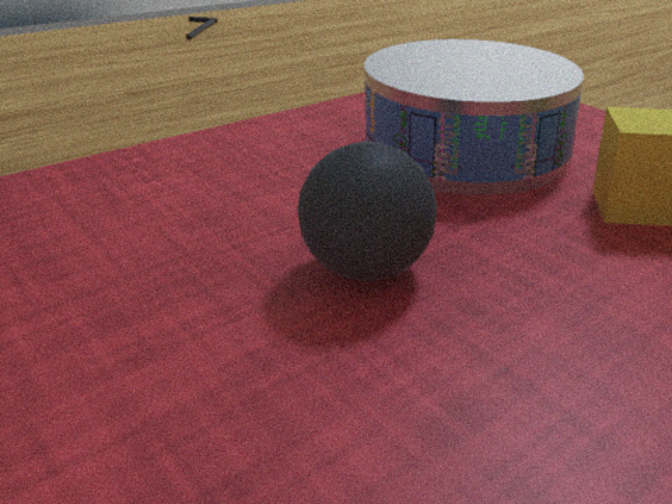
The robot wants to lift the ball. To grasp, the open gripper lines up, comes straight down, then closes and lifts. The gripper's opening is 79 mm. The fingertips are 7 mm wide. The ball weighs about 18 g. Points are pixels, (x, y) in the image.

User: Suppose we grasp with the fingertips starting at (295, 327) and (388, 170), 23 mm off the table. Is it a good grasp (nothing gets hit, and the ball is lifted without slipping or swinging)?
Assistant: Yes
